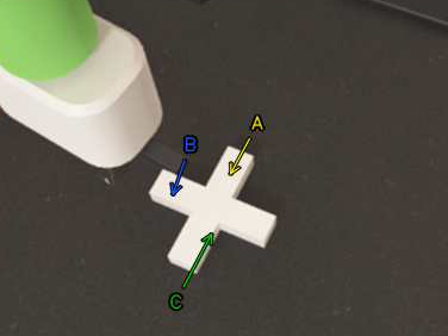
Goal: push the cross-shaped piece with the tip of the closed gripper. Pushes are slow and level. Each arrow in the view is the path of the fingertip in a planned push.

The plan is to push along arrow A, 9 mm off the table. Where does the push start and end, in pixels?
From [249, 138] to [230, 173]

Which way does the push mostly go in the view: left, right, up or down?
down

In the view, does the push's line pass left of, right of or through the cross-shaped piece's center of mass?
Through it

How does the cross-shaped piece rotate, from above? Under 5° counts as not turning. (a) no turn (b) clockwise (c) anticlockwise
a
